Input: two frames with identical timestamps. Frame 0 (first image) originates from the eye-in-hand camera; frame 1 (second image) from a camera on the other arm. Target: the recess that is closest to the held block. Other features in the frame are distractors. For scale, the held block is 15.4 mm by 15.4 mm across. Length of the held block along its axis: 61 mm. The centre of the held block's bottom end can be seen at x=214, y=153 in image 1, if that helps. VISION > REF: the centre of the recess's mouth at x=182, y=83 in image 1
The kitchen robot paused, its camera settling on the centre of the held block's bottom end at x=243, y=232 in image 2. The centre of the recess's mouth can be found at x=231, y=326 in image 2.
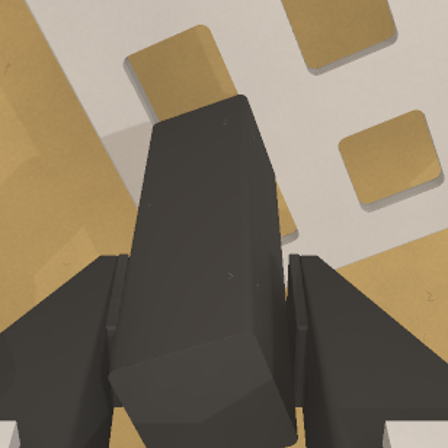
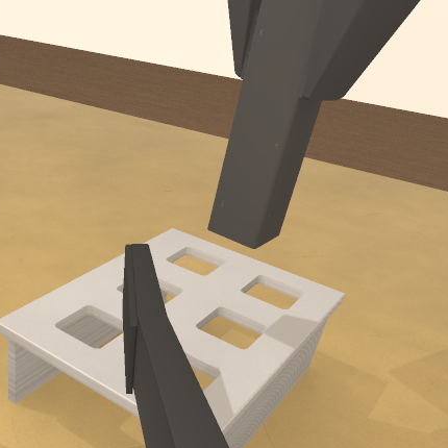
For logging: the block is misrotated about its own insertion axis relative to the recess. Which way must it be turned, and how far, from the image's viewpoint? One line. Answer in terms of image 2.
counterclockwise 3 degrees
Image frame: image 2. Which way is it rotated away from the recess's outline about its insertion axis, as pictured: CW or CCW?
CW
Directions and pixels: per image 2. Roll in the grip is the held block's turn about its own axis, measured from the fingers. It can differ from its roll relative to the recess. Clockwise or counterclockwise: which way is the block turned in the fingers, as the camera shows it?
counterclockwise
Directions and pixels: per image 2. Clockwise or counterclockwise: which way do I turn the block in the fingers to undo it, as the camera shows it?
clockwise
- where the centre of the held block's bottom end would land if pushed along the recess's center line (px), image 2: x=222, y=316
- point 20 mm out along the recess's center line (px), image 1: x=179, y=126
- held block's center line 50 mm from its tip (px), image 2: x=297, y=37
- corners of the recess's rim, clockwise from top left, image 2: x=193, y=326, x=220, y=305, x=269, y=327, x=244, y=351
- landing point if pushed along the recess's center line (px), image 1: x=214, y=87
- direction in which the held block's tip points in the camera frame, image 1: [0.01, -0.58, 0.82]
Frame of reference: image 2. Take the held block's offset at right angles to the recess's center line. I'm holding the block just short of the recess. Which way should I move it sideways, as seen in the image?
Right.
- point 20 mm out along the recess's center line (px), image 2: x=247, y=269
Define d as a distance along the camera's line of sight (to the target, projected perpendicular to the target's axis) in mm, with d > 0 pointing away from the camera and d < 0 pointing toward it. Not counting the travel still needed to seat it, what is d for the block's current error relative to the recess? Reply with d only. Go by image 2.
4.6
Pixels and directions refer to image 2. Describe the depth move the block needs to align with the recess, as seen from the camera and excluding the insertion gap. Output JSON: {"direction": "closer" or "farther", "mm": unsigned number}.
{"direction": "closer", "mm": 4.6}
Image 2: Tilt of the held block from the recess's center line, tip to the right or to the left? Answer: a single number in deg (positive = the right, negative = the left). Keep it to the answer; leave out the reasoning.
-1
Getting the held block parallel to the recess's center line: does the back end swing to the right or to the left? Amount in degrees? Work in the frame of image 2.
left, 1 degree
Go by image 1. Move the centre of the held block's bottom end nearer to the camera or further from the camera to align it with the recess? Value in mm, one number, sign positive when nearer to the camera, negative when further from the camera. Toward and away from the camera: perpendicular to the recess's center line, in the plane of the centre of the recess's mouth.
0.5
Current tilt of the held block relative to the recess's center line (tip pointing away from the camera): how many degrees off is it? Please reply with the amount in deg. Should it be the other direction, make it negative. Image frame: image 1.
-1
